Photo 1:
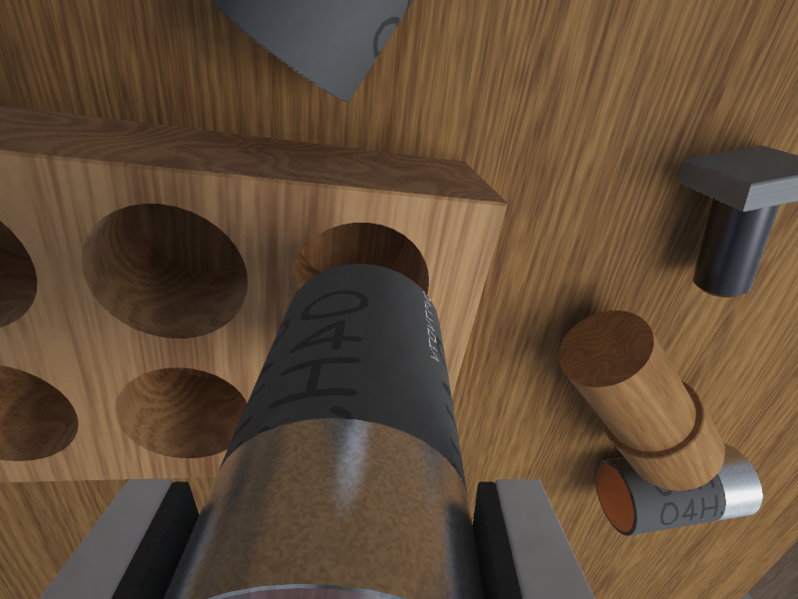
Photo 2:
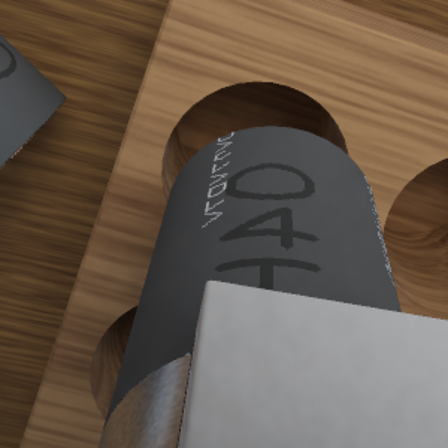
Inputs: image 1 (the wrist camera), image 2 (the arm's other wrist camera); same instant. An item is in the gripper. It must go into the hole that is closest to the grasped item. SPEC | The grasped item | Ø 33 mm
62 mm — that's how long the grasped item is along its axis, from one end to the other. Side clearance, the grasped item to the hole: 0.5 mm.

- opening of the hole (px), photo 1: (360, 288)
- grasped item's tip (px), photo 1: (362, 333)
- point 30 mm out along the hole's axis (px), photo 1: (372, 369)
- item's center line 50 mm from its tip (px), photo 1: (334, 570)
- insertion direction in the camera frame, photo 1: [-0.14, -0.52, 0.84]
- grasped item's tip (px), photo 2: (271, 219)
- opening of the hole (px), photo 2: (256, 172)
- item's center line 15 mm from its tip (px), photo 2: (270, 283)
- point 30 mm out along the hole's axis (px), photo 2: (267, 259)
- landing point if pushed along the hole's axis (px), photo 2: (265, 177)
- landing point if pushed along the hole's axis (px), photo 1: (357, 294)
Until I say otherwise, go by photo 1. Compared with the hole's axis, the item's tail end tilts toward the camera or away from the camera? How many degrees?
toward, 4°
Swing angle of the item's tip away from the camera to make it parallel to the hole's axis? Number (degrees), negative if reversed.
-4
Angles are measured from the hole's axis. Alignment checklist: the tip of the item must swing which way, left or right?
left
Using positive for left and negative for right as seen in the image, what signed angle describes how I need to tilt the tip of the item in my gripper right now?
8°
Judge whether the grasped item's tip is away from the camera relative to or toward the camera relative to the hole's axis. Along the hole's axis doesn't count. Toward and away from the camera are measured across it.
away
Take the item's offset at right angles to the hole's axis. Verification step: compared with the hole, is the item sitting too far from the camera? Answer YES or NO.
YES
